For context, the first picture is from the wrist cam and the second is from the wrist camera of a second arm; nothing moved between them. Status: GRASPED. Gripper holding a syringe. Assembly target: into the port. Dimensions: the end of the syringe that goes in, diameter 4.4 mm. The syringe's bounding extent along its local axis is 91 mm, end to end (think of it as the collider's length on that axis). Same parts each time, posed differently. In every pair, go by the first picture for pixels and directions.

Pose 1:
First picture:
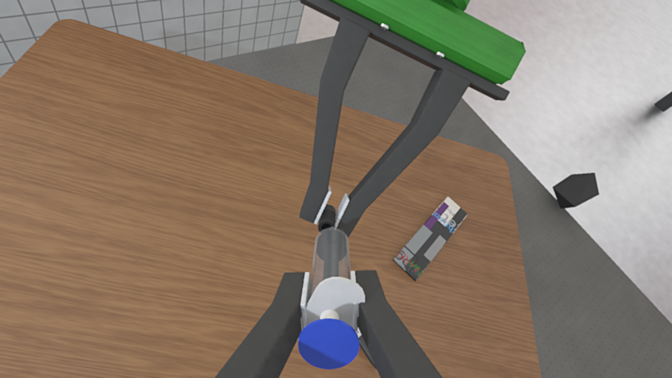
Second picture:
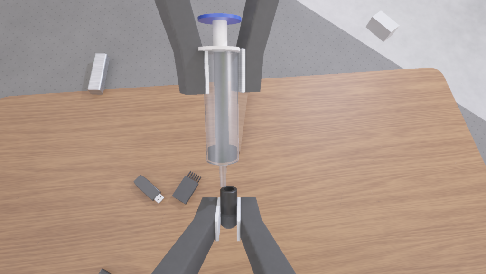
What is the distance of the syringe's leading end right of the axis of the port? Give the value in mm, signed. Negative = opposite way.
3.6
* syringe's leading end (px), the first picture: (332, 229)

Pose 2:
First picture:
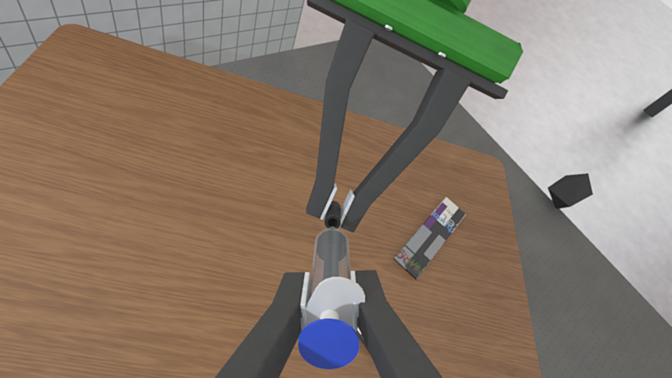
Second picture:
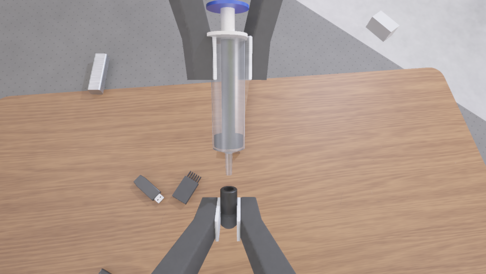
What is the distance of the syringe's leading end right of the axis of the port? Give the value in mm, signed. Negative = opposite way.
-0.1
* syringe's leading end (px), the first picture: (332, 229)

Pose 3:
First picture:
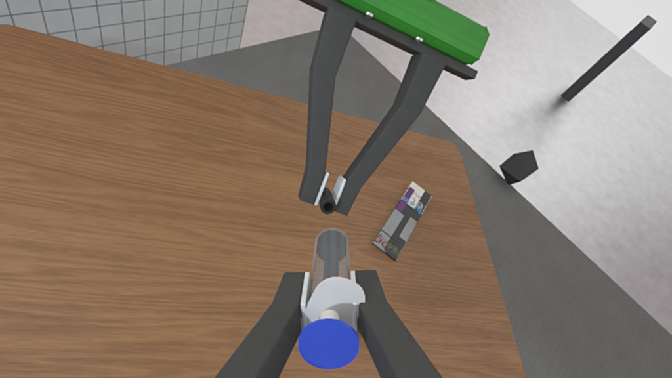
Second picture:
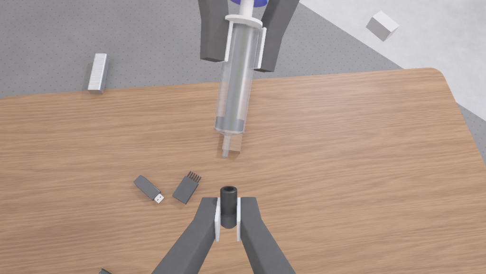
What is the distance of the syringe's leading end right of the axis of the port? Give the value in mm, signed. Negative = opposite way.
-1.9
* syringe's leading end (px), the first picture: (332, 229)

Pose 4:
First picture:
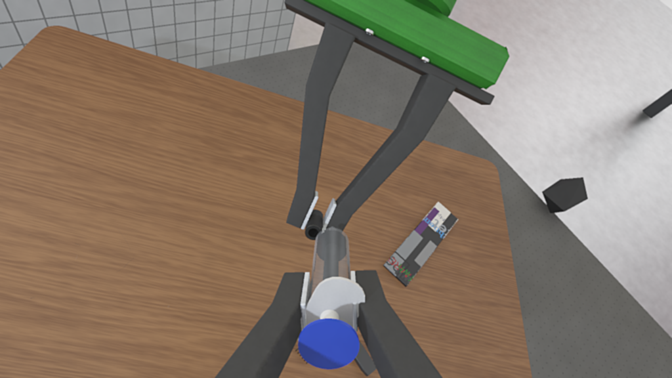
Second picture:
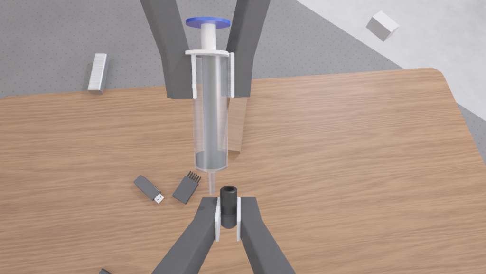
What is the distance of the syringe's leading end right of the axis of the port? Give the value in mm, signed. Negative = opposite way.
10.9
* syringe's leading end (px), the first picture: (332, 229)

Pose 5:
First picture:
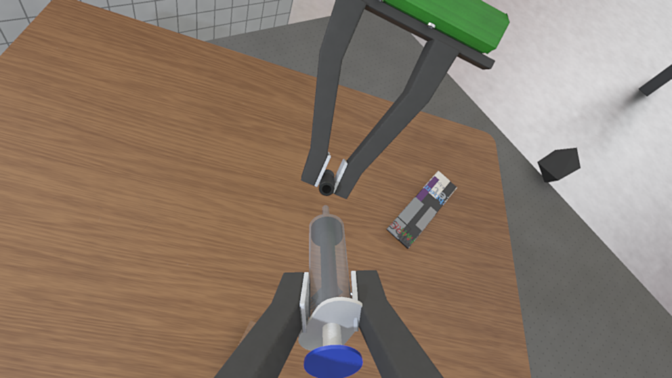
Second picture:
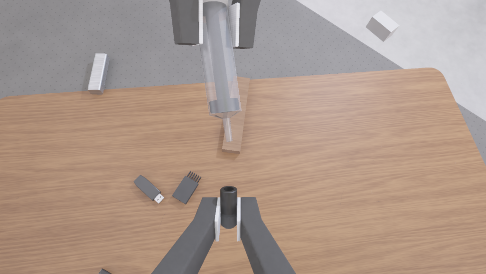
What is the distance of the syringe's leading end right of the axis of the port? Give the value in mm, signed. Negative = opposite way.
-0.1
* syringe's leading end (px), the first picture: (325, 207)

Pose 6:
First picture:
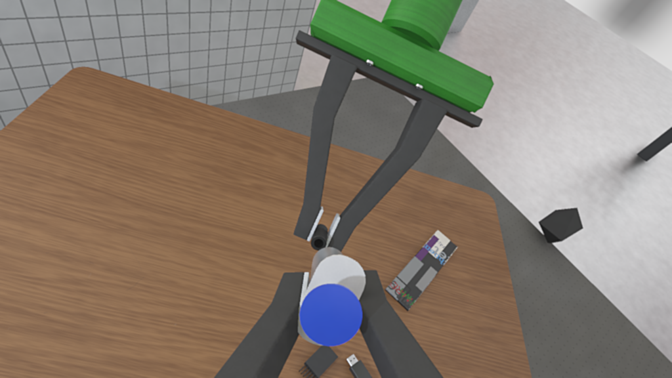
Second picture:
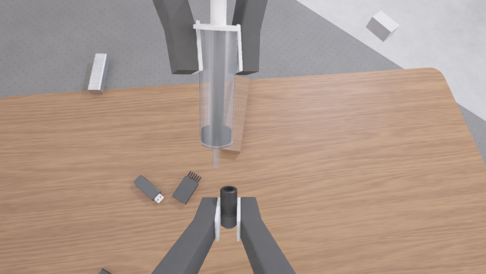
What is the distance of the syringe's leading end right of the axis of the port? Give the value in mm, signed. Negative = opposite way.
6.9
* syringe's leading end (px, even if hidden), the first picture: (328, 257)
